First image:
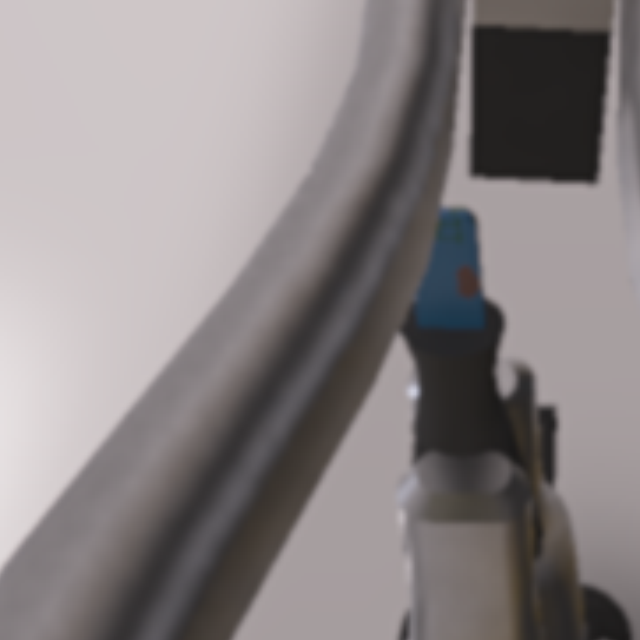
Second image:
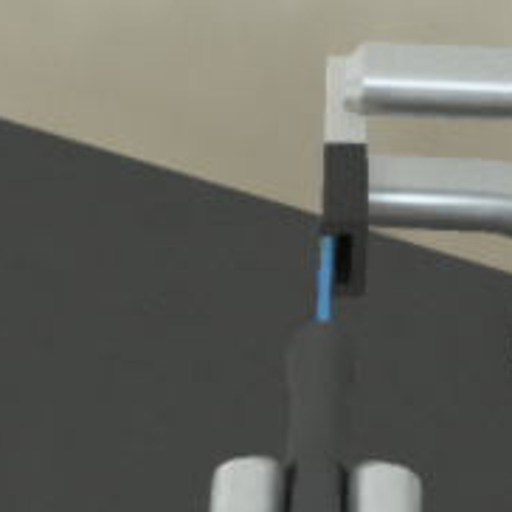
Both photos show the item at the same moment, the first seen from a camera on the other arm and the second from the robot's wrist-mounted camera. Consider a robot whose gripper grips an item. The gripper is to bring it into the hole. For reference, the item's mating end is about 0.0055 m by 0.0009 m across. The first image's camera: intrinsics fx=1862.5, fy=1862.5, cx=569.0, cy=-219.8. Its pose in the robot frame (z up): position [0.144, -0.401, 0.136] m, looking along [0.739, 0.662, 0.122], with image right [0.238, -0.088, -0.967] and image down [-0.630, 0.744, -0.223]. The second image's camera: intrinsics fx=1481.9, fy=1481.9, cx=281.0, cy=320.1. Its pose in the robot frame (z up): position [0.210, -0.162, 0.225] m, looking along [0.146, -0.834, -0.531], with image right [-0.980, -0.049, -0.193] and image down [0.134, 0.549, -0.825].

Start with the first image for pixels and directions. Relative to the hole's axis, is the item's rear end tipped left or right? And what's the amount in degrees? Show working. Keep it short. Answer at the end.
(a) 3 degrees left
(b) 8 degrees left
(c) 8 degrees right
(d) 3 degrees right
Tip at (440, 211)
30 mm back along its center line: (461, 419)
If it were straight, that would be at (440, 419)
The difference has a component of 20.9 px right
At about 11.58 px/mm, that's 20.9 / 11.58 = 1.8 mm
Its rear end leans asin(1.8 / 30) = 3° that way, so its tip points left
Answer: d
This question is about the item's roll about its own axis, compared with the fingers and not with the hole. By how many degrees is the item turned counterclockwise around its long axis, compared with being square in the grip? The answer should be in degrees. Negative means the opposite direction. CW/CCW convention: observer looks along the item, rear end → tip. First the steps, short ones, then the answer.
Across its tip, its midline runs from (413, 210) to (468, 211)
Square in the fingers, that would run from (413, 210) to (468, 211)
So it's rolled about 0°
Answer: 0
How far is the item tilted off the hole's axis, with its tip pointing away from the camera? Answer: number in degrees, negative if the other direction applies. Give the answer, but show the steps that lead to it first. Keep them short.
Tip at (440, 211)
30 mm back along its center line: (461, 419)
If it were straight, that would be at (440, 419)
The difference has a component of 0.7 px farther from the camera
At about 10.6 px/mm, that's 0.7 / 10.6 = 0.1 mm
Its rear end leans asin(0.1 / 30) = 0° that way
Answer: 0
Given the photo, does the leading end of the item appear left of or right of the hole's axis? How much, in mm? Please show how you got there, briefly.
Tip at (440, 211), hole at (535, 154)
Gap along the axis ≈ 9.9 mm
Pushed straight in, it lands at (440, 129)
Its miss has a component of 95.1 px left
Scale that way ≈ 13.89 px/mm
Offset = 95.1 / 13.89 = 6.8 mm
Answer: Left, 6.8 mm
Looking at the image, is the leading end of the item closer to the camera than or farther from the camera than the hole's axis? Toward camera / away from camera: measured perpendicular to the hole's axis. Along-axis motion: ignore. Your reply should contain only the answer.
Farther
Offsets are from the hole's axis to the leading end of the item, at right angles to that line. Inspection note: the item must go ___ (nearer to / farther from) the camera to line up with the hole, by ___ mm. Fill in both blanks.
Nearer to, 2.1 mm
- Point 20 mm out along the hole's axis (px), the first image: (526, 312)
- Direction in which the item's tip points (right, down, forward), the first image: [-0.01, -0.75, -0.66]
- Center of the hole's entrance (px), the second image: (343, 259)
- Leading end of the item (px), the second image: (325, 255)
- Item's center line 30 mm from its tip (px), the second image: (316, 484)
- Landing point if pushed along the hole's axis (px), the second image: (327, 200)
